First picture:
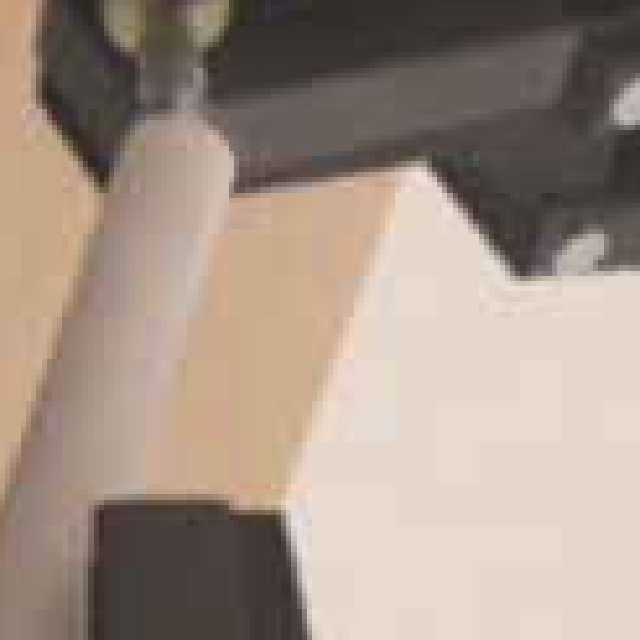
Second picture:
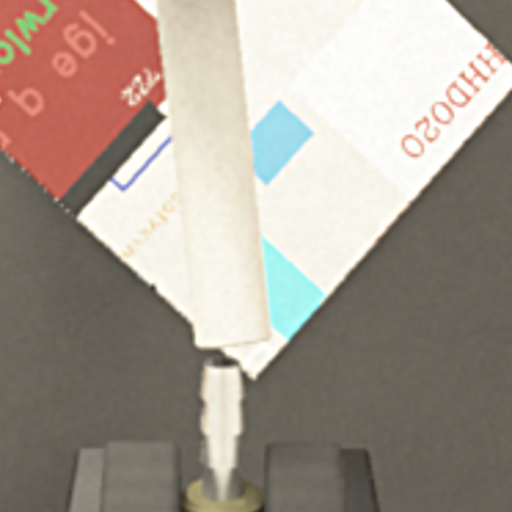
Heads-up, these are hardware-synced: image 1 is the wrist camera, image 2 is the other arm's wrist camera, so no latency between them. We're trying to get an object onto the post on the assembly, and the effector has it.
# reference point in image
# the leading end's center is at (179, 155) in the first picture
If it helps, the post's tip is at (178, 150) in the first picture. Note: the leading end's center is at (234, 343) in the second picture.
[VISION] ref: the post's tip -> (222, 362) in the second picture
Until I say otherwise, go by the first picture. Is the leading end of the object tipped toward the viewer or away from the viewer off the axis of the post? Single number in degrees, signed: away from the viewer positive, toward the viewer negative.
-3

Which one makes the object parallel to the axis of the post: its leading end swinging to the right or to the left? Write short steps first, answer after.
Leading end at (179, 155)
30 mm back along its center line: (53, 540)
If it were straight, that would be at (212, 525)
The difference has a component of 160.3 px to the left
At about 18.61 px/mm, that's 160.3 / 18.61 = 8.6 mm
Its tail end leans asin(8.6 / 30) = 17° that way, so its leading end points to the right
Answer: left

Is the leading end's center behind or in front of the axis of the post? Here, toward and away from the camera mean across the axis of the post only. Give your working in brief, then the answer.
The first picture: leading end at (179, 155), post at (178, 150)
The second picture: leading end at (234, 343), post at (222, 362)
Let g be the gap along the axis, d the offset away from the first picture's camera, and s the offset to the right in the first picture
s ≈ 0.1 mm
In the first picture it looks 0.3 mm out along the axis: 0.65 g + 0.76 d = 0.3
In the second picture it looks 1.7 mm out along the axis: 0.94 g - 0.08 d - 0.34 s = 1.7
Solving: g = 1.8 mm, d = -1.1 mm
Answer: in front

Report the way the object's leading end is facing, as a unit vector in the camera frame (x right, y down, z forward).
[0.27, -0.81, 0.52]

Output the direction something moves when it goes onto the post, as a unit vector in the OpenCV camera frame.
[-0.01, -0.79, 0.62]

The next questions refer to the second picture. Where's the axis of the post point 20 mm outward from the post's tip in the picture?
(223, 140)

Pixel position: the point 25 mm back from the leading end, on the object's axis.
(202, 58)

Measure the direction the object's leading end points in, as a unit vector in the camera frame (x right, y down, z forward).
[0.12, 0.97, 0.21]

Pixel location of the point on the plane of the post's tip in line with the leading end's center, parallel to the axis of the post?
(234, 361)

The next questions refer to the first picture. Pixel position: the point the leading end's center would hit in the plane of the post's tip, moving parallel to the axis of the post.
(177, 136)

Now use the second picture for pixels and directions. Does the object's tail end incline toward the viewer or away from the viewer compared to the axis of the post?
away

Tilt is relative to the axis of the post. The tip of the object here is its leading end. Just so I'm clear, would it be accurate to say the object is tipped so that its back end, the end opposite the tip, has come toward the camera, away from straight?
No

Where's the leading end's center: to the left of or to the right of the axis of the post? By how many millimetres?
right, 1.1 mm
